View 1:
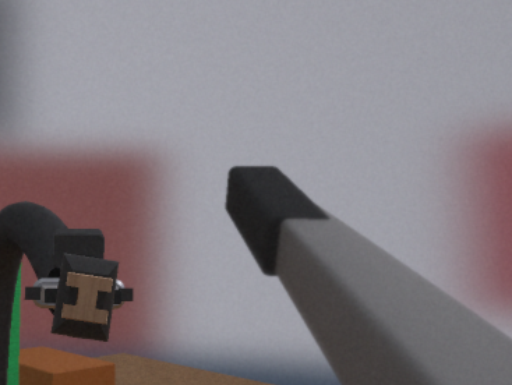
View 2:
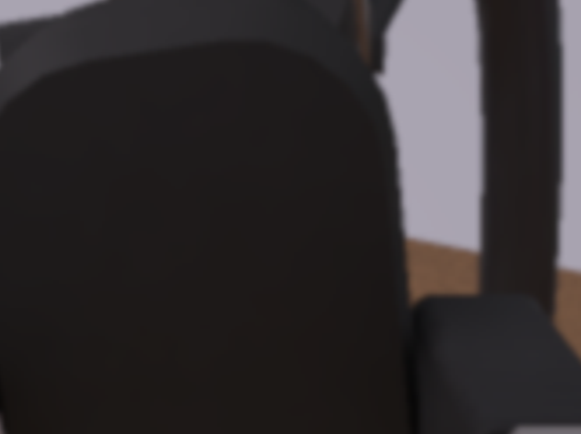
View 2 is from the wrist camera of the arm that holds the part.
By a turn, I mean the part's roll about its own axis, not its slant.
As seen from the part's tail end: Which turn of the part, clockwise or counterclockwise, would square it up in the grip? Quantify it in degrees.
Clockwise, 7.9 degrees
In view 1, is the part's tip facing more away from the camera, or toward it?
Toward
